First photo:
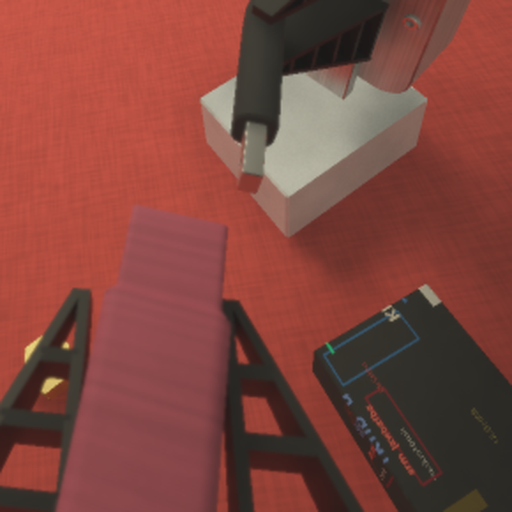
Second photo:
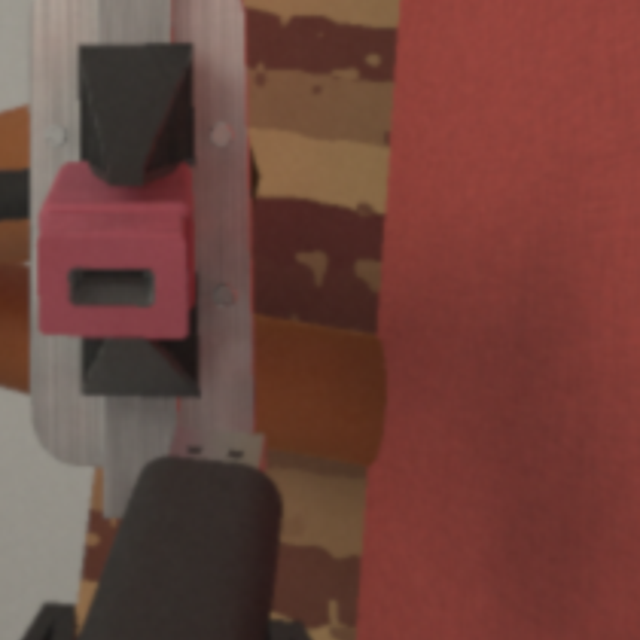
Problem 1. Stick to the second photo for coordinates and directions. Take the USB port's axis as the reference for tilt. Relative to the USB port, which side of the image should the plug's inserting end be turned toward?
Left
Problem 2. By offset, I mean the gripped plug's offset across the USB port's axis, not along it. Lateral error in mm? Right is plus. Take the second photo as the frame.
16.5 mm
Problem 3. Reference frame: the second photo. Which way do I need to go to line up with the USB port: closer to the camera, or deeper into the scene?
Closer to the camera.
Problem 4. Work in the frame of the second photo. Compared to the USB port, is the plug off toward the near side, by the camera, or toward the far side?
Toward the far side, 12.2 mm.
